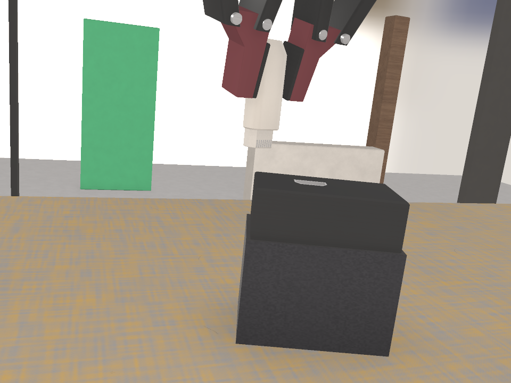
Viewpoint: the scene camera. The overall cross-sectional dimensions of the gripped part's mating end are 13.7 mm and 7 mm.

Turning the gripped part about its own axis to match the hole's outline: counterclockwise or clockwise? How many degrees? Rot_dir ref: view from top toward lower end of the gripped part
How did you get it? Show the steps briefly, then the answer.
Across its lower end, its midline runs from (247, 147) to (270, 146)
Matched to the hole, that would run from (244, 145) to (273, 148)
So it's rolled about 36° counterclockwise
Answer: clockwise, 36°
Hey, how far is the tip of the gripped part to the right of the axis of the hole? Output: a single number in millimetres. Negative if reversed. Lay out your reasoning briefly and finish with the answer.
Lower end at (259, 146), hole at (310, 183)
Gap along the axis ≈ 14.6 mm
Pushed straight in, it lands at (256, 176)
Its miss has a component of 55.1 px left
Scale that way ≈ 2.07 px/mm
Offset = 55.1 / 2.07 = 26.6 mm
Answer: -26.6
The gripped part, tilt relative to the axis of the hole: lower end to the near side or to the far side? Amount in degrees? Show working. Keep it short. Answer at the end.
If it were straight, the gripped part would be seen about 82° from end-on
It's seen about 82° from end-on
Its top leans 82 - 82 = 0°
Answer: 0°
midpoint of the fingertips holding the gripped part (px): (263, 94)
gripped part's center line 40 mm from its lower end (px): (267, 61)
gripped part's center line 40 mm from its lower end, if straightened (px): (267, 61)
